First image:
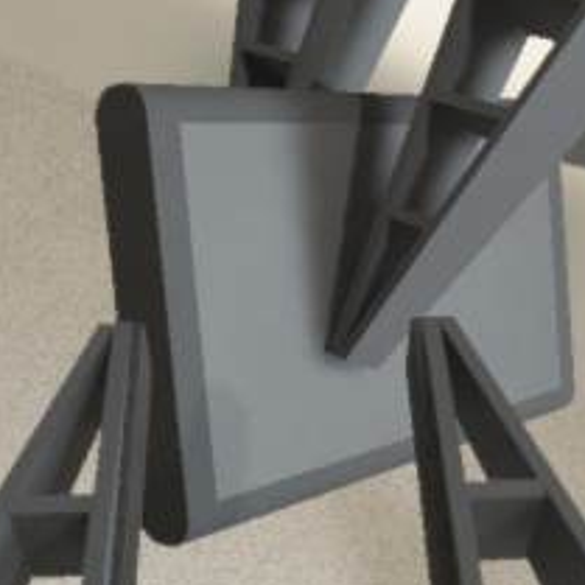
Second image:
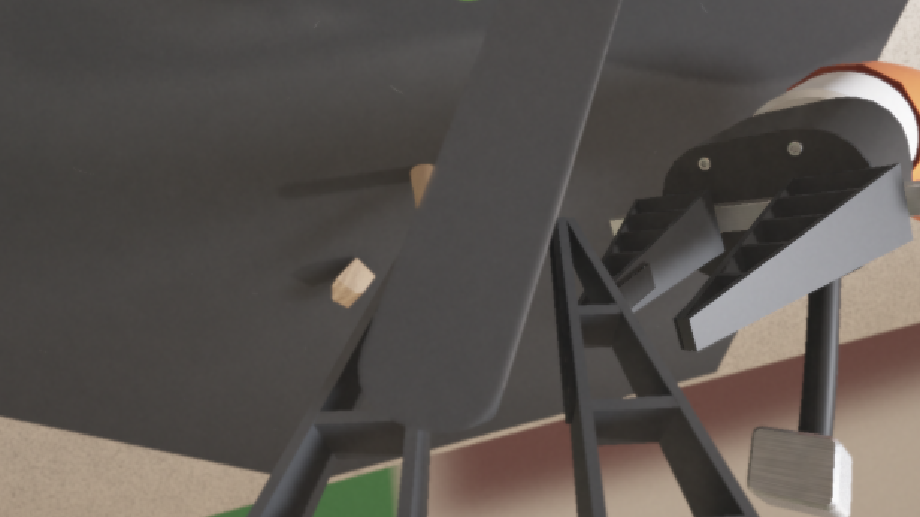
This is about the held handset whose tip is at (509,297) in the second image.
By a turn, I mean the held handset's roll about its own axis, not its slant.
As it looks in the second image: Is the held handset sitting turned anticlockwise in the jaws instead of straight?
no
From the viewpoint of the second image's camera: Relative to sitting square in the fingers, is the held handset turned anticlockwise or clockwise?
clockwise
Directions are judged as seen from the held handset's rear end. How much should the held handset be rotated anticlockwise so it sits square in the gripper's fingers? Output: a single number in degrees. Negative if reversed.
+19.1
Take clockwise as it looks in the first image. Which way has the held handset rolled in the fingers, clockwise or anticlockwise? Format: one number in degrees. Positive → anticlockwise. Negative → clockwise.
+19.1
